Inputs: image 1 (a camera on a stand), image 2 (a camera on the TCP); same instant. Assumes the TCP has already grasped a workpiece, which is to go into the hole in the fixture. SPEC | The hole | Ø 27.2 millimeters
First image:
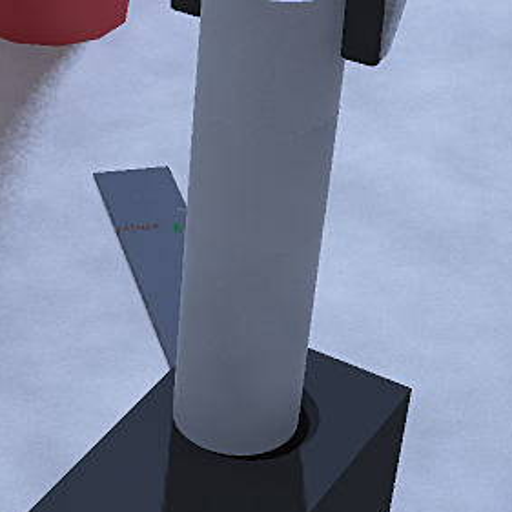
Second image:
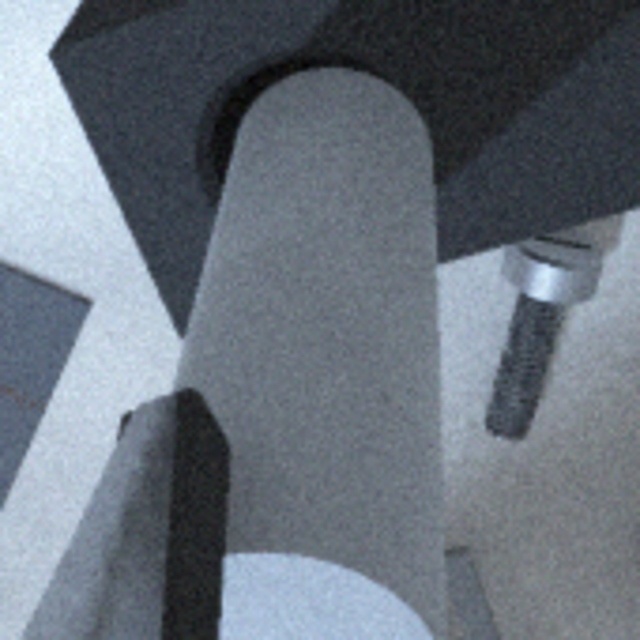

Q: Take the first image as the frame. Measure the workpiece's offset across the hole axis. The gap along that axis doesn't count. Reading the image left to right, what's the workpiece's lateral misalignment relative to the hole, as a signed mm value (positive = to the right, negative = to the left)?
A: -2.4 mm

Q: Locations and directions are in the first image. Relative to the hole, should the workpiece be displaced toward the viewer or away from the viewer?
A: Away from the viewer
